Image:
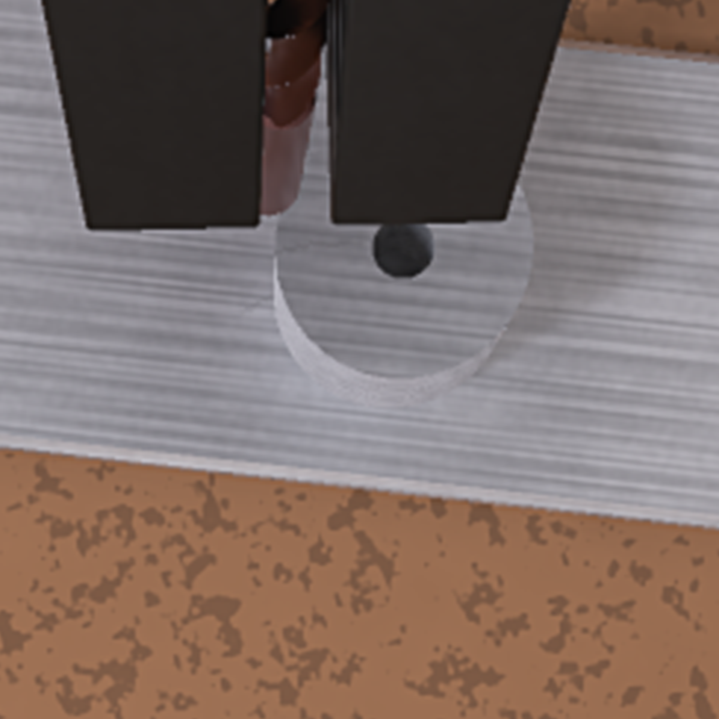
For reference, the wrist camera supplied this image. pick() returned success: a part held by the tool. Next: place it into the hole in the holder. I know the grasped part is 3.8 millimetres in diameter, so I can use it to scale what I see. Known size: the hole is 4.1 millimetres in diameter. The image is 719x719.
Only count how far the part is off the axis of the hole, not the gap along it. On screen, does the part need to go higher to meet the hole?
No

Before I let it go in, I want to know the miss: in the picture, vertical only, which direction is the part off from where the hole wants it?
Up

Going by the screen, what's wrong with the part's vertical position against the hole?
It's high

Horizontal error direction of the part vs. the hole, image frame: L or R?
L
